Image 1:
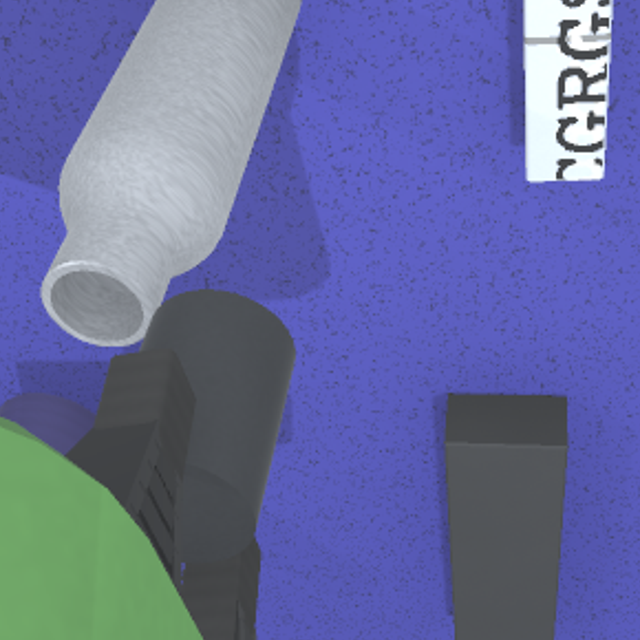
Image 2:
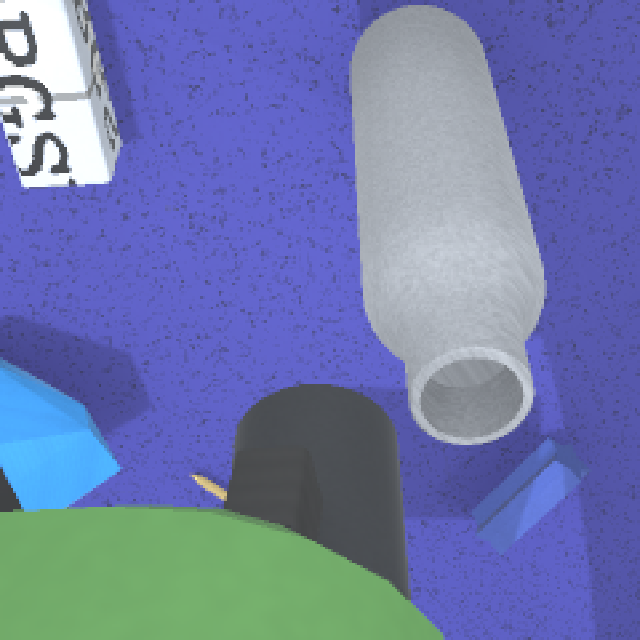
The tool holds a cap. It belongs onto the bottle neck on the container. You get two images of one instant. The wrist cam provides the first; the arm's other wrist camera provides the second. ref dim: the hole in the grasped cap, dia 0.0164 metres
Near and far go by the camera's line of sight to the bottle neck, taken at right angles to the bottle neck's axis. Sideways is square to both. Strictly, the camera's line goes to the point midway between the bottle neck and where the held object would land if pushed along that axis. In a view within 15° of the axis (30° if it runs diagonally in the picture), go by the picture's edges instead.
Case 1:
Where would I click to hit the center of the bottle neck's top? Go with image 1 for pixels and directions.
(97, 307)

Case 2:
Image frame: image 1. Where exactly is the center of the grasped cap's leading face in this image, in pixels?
(222, 344)

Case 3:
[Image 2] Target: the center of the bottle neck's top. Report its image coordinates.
(472, 399)

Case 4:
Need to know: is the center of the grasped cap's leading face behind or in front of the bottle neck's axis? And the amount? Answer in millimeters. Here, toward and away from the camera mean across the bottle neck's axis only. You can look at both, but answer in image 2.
In front, 0.5 mm

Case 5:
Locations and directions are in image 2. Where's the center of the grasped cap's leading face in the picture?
(316, 445)

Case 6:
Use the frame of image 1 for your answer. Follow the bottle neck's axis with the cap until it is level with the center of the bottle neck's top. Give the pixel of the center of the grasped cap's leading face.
(233, 308)

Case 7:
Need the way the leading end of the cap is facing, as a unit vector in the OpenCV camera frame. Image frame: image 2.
[-0.11, -0.67, 0.74]

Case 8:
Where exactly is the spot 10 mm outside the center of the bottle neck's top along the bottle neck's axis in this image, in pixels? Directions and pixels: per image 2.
(480, 452)

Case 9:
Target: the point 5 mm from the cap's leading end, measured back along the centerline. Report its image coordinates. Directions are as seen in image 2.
(316, 474)

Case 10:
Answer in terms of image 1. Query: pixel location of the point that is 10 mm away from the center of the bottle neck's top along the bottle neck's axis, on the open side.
(74, 358)

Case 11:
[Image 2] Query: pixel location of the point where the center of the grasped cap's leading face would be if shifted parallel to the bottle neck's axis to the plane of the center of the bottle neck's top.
(316, 408)

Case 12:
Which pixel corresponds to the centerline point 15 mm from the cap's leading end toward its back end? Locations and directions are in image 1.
(195, 431)

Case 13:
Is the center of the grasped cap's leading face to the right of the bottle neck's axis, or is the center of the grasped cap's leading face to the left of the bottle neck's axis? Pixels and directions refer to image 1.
Right
